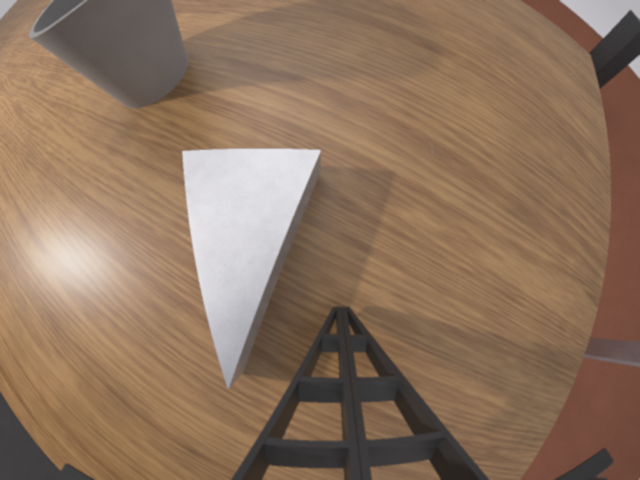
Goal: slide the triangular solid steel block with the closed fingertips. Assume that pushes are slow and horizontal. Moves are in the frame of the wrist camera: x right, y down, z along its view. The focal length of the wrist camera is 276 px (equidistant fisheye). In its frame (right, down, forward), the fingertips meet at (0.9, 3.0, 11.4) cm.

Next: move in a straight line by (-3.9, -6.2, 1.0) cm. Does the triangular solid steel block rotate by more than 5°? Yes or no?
Yes
